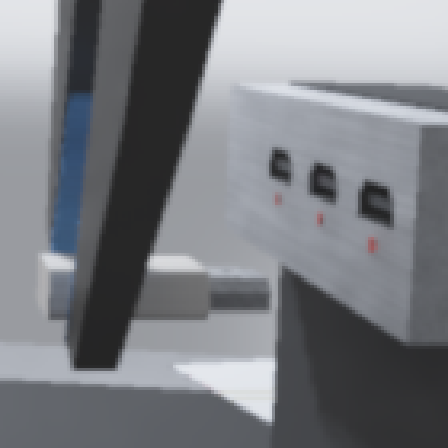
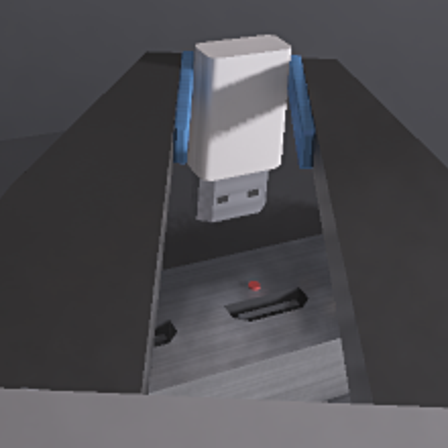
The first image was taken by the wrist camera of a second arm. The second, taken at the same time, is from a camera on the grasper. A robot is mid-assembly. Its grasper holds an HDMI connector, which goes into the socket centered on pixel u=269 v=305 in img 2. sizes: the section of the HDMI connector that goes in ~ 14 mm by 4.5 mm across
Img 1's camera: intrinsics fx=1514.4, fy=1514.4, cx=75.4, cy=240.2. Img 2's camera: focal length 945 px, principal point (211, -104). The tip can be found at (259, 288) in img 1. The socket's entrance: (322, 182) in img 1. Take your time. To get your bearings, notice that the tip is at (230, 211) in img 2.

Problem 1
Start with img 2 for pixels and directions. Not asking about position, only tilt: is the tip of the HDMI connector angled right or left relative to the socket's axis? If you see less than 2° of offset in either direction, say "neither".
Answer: neither
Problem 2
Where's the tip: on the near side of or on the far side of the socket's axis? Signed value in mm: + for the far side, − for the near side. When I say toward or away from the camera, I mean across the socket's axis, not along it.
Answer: +13
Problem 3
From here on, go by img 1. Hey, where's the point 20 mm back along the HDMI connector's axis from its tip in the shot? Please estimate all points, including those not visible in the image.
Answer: (123, 286)
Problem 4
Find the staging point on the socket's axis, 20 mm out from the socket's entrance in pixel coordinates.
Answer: (186, 179)
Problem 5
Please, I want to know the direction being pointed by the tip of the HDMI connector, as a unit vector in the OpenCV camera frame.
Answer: [0.99, 0.01, 0.12]
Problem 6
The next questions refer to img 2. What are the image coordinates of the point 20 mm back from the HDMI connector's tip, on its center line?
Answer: (238, 108)
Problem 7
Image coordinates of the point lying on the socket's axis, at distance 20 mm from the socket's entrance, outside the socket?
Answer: (279, 196)
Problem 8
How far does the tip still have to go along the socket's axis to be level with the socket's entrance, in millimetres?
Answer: 9 mm
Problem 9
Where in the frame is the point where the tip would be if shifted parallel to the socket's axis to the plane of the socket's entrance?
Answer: (226, 254)
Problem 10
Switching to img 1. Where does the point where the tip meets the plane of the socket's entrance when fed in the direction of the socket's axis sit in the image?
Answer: (317, 288)
